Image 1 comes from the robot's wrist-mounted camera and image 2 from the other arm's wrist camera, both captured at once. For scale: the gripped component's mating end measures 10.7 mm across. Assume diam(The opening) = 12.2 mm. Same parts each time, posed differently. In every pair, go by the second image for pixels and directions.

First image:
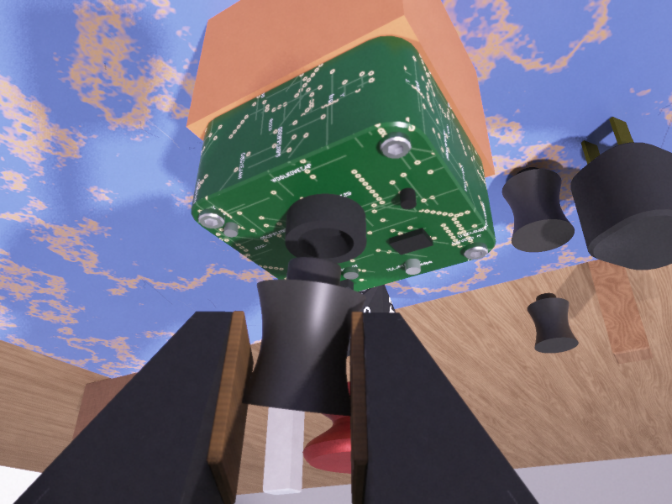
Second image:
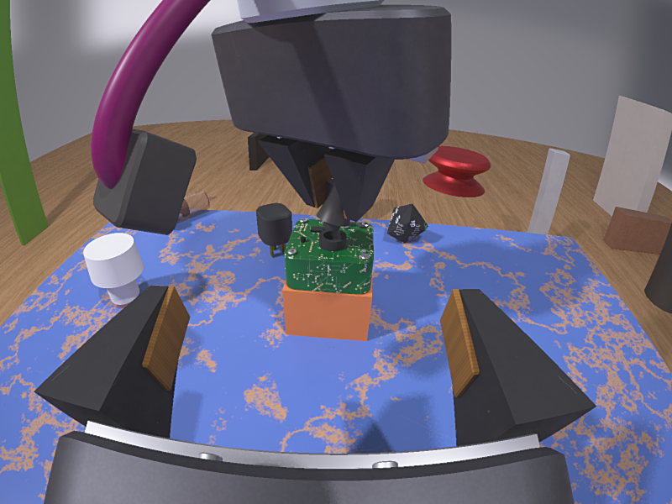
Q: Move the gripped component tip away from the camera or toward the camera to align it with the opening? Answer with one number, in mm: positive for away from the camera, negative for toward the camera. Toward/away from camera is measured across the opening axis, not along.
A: 5.3
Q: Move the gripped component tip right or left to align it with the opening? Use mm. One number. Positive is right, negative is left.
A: 1.6
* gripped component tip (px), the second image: (330,227)
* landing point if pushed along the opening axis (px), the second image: (330,239)

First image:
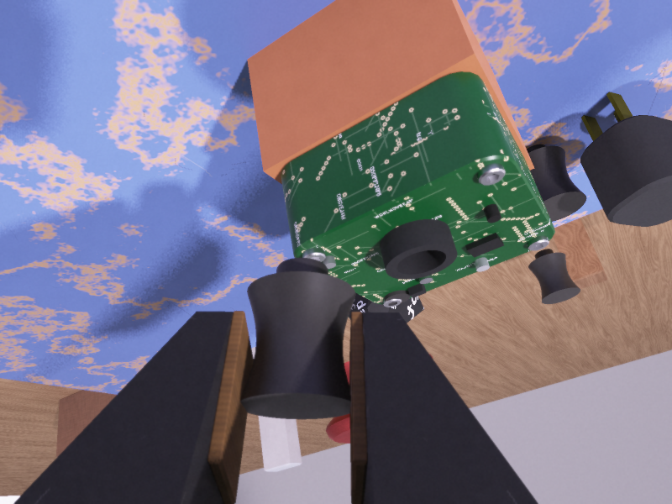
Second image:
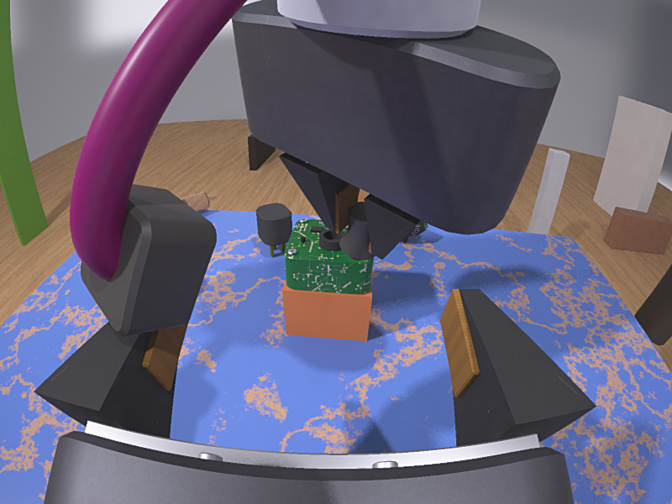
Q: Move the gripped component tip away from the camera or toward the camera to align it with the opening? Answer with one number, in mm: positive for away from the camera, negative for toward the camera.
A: 29.7
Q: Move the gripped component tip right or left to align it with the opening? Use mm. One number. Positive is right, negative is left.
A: -14.8
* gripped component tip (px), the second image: (356,254)
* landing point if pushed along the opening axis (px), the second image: (356,262)

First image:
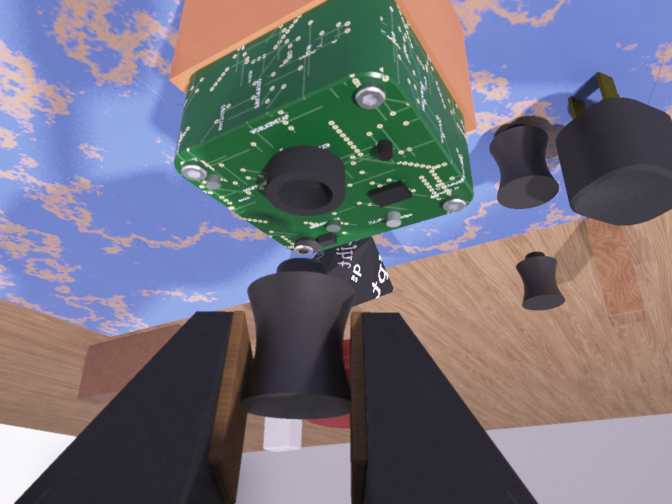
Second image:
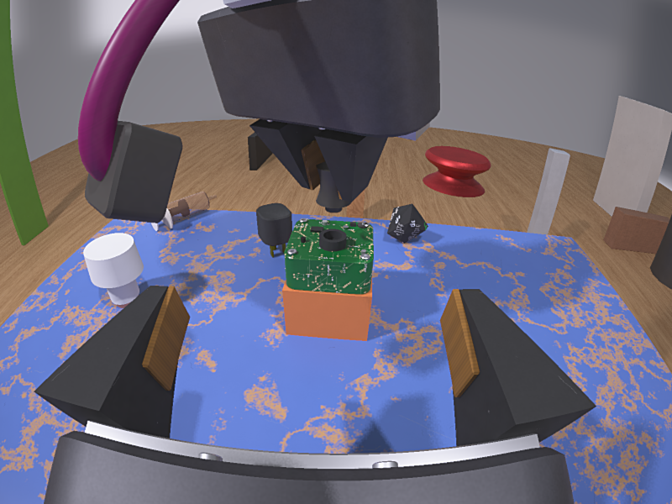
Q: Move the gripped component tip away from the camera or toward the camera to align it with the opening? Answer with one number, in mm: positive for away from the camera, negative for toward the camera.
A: 0.0
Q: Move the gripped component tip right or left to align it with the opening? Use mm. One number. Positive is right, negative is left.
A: 0.0
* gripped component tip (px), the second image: (333,209)
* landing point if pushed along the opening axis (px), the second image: (332,235)

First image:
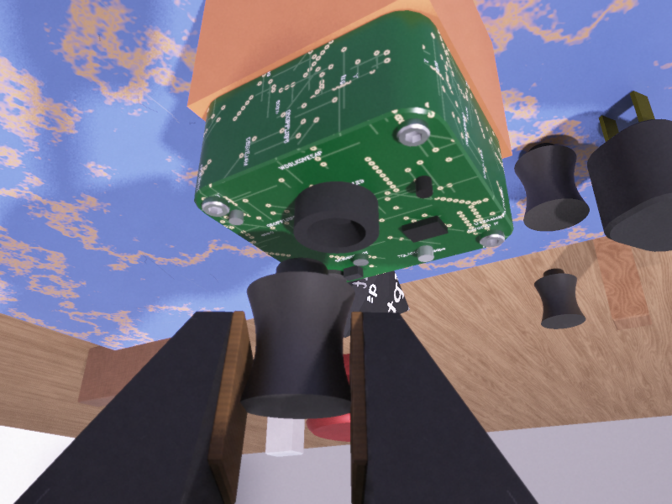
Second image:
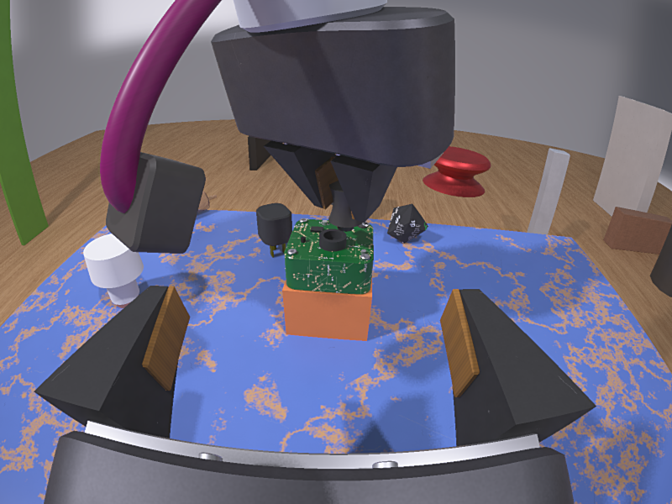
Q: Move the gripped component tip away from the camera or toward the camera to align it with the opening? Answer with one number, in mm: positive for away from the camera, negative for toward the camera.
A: 1.1
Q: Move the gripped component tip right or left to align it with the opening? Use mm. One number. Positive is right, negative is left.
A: -7.8
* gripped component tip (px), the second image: (345,227)
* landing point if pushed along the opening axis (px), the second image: (345,236)

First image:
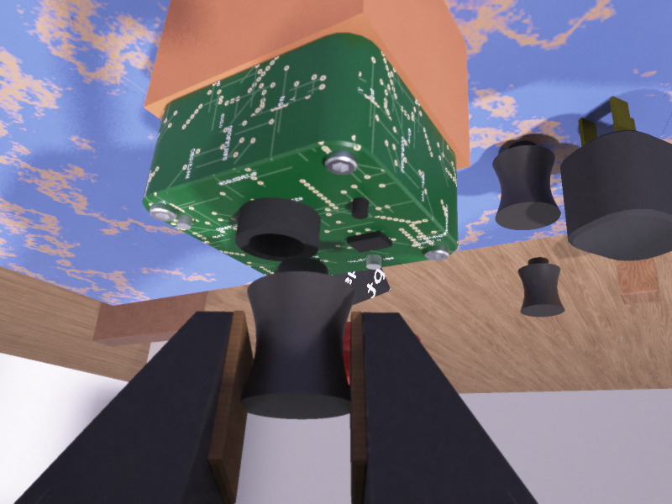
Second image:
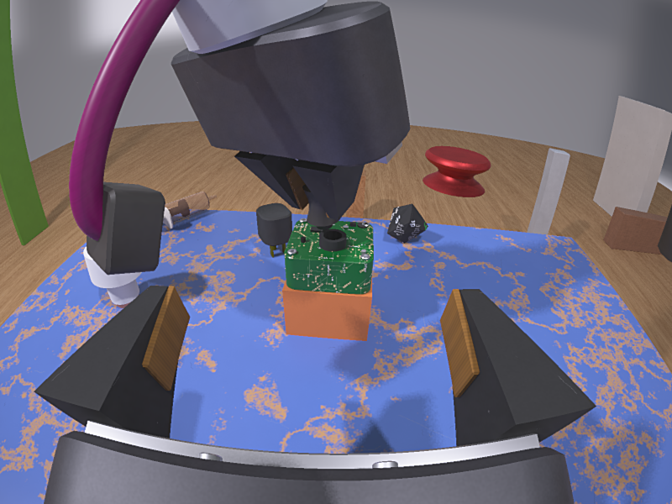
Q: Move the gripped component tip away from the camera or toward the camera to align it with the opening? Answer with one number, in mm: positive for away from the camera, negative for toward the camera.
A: -2.8
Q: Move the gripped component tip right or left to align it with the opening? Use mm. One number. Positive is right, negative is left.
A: 5.5
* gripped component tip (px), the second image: (324,225)
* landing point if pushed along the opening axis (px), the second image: (324,233)
